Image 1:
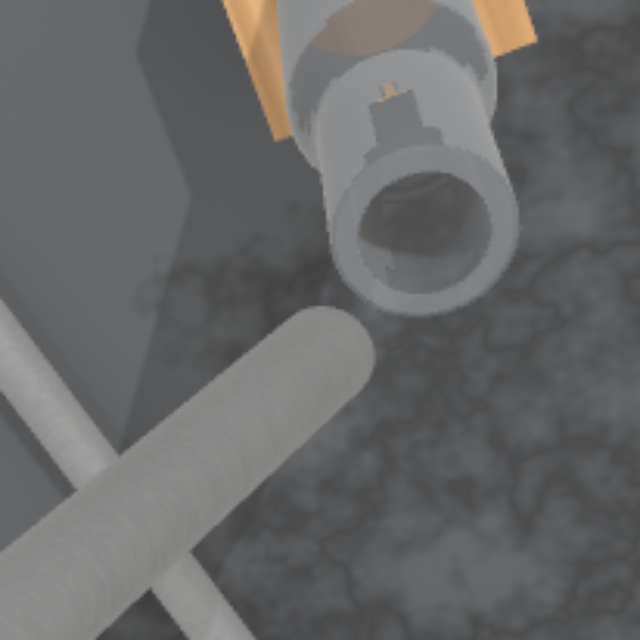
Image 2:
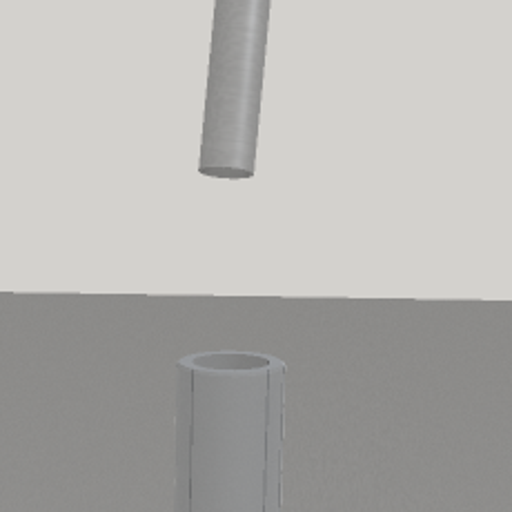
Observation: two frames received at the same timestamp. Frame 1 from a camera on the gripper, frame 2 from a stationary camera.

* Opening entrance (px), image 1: [424, 233]
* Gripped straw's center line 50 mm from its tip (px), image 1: [39, 603]
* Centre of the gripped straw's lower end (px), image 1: [323, 355]
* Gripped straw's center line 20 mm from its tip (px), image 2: [241, 16]
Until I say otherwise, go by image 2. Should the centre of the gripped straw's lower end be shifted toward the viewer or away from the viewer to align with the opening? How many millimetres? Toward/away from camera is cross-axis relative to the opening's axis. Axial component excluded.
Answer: Toward, 8.2 mm
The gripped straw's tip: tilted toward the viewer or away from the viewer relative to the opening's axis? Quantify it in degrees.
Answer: Toward, 19 degrees
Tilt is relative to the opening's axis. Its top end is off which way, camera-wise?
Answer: Away from the camera.
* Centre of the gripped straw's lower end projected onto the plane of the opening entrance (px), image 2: [221, 348]
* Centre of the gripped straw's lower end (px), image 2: [226, 172]
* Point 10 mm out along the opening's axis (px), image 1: [434, 274]
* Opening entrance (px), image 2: [230, 361]
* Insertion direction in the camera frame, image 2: [0.02, 0.95, 0.30]
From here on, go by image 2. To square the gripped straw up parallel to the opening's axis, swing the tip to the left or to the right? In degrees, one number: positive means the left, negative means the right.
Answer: -4
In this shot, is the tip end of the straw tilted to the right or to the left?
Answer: It's tilted to the left.
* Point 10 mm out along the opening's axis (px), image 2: [232, 283]
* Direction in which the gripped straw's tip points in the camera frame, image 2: [-0.10, 0.99, -0.02]
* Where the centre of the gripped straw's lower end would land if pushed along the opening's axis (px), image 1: [312, 256]
